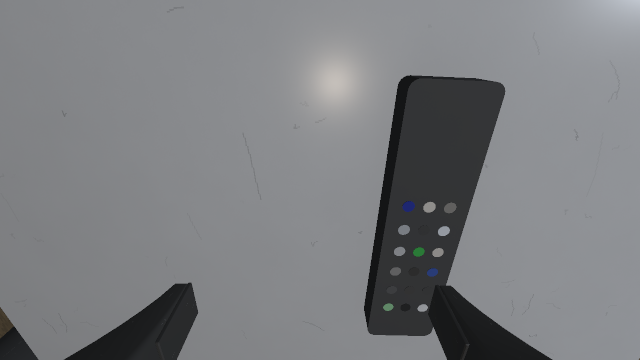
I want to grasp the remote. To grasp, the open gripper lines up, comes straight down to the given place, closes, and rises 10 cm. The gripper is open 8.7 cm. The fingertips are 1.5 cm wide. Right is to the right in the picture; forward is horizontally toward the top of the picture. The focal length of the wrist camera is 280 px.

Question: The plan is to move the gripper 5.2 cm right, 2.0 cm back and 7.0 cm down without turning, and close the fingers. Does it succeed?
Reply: Yes.

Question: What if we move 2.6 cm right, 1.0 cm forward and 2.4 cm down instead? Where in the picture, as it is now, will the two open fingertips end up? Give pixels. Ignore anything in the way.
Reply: (273, 234) and (473, 236)

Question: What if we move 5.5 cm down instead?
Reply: (235, 216) and (394, 218)

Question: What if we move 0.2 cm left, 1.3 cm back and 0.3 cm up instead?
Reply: (194, 327) and (423, 328)

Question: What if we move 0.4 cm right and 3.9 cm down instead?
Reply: (234, 234) and (410, 236)
